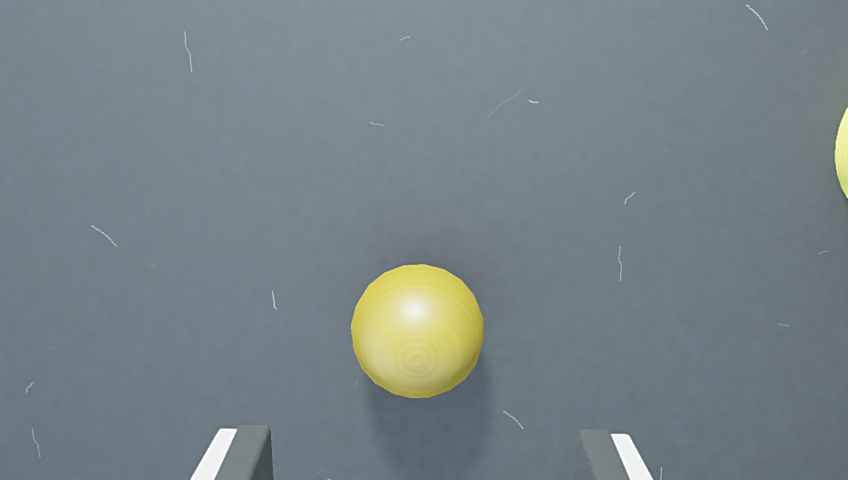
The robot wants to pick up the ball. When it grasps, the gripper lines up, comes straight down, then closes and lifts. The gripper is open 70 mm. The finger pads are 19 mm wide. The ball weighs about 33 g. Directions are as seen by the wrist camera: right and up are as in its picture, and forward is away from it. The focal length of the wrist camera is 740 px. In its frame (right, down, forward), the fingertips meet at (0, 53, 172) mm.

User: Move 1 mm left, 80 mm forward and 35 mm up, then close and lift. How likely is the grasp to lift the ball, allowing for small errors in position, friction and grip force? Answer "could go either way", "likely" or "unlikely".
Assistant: could go either way

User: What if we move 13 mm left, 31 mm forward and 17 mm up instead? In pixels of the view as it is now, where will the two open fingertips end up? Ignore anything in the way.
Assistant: (248, 369) and (502, 373)

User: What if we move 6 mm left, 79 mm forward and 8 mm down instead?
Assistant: (304, 417) and (510, 420)
